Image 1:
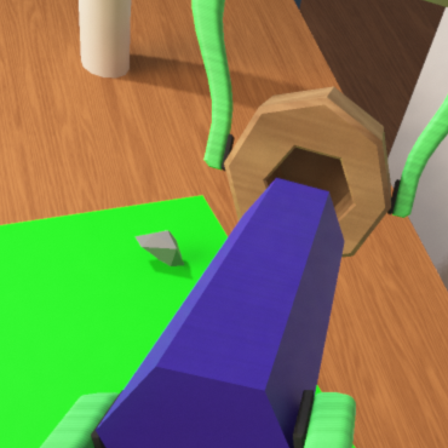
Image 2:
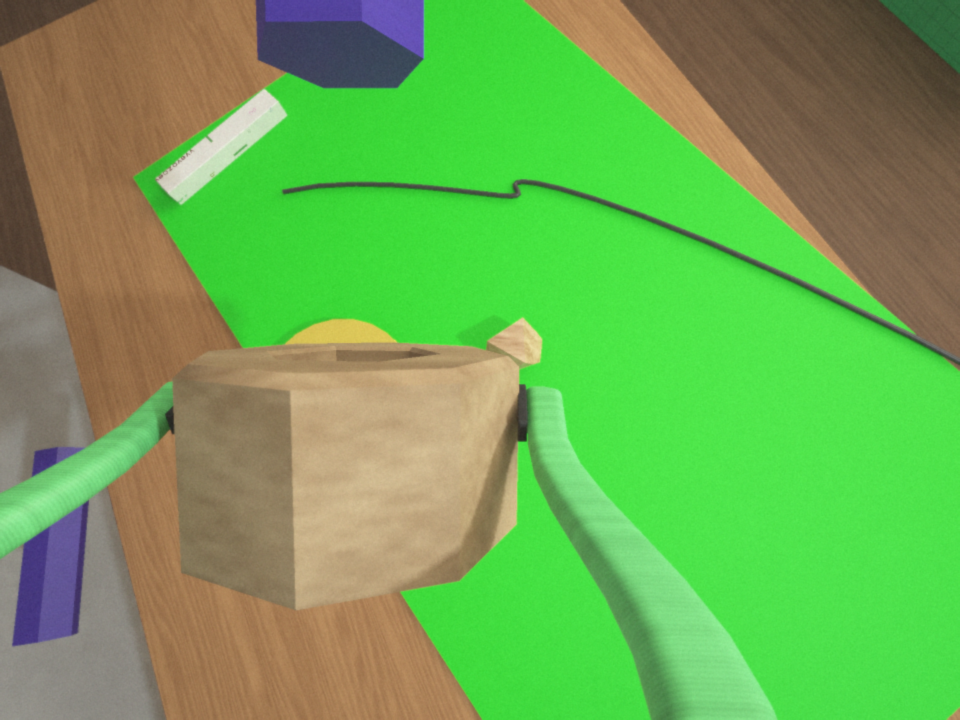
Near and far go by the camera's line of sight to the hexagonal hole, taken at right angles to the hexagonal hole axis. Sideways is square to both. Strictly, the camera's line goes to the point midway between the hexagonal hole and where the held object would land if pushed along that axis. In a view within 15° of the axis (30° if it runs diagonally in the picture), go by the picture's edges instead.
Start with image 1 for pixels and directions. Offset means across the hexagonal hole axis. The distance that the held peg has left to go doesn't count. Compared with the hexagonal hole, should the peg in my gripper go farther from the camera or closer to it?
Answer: It should go farther from the camera.
